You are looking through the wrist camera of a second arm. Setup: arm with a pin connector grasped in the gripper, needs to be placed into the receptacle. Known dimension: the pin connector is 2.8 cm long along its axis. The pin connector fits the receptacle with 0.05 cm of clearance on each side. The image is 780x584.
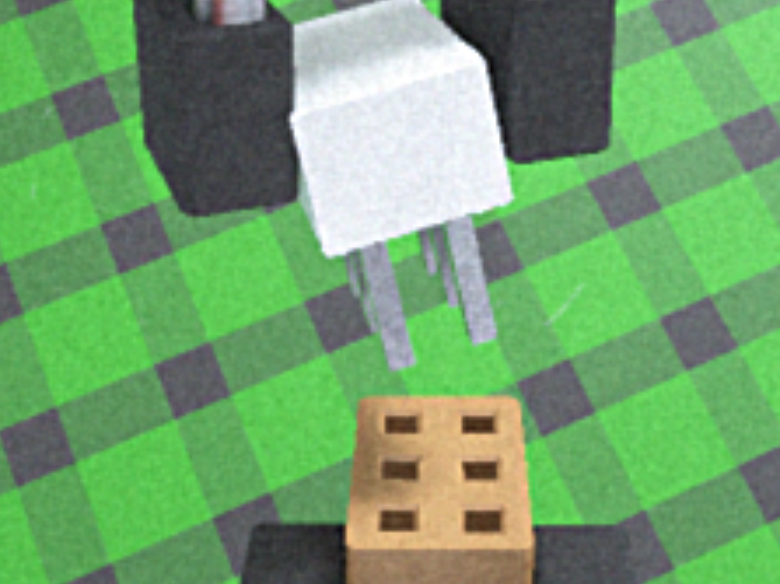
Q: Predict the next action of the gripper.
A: Tilt the pin connector's rear end 12° to the right, pivoting on its tip. Twist it 15° clockwise, as seen from its rear end. Shift the pin connector 1.8 mm to the right and 4.5 mm nearer to the camera. Then guide it straight in.
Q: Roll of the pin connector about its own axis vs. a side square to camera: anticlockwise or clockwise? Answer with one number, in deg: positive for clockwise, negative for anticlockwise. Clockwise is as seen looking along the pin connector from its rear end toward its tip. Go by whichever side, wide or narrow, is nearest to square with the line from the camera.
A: -8
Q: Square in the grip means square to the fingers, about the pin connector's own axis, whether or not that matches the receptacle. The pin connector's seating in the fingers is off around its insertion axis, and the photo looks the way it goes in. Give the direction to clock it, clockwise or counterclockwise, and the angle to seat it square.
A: counterclockwise, 7°
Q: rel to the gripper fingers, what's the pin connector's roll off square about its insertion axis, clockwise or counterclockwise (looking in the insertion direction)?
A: clockwise
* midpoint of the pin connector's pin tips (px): [419, 311]
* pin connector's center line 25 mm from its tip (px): [363, 76]
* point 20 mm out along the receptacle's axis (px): [438, 286]
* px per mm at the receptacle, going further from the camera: 6.0
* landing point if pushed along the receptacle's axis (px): [420, 440]
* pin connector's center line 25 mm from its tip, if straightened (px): [417, 71]
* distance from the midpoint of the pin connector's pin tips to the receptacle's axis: 4.9 mm
